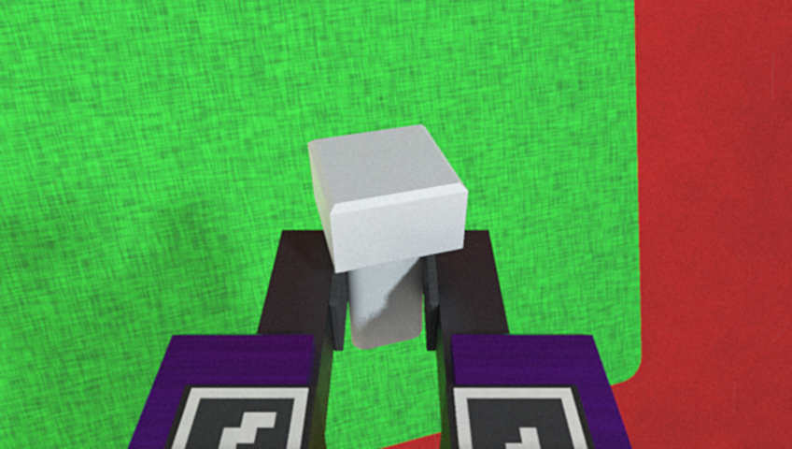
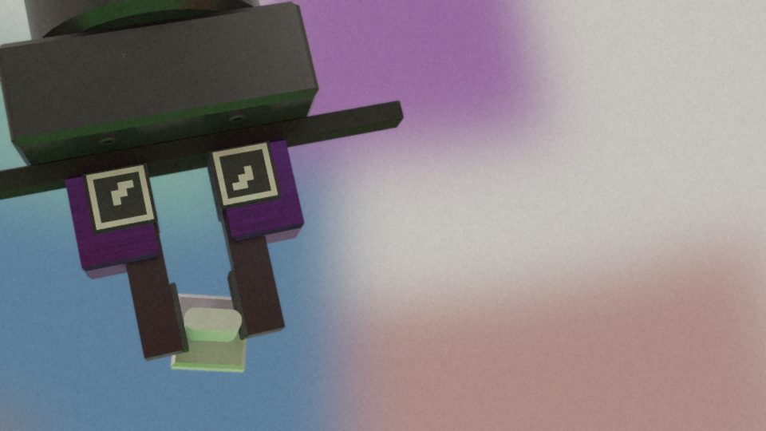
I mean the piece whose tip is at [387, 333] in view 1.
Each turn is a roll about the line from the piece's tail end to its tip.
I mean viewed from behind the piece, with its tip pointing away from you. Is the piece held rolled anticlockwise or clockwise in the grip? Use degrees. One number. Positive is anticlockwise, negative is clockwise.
15.8
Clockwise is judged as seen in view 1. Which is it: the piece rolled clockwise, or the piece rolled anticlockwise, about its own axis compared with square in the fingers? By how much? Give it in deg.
anticlockwise, 15.8°
